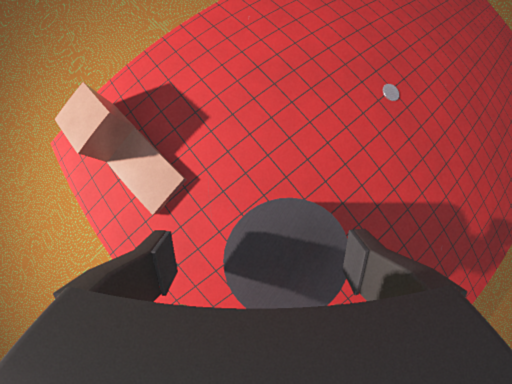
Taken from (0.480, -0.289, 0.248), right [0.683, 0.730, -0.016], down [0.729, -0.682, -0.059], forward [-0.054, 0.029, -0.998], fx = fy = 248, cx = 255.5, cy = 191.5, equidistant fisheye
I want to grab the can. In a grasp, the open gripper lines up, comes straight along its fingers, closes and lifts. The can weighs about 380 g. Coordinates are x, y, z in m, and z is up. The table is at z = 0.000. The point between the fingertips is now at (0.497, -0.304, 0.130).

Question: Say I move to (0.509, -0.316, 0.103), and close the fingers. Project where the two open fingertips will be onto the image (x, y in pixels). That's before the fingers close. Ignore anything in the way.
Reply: (190, 271) and (330, 270)

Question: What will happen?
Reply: A finger hits the can on the way in.
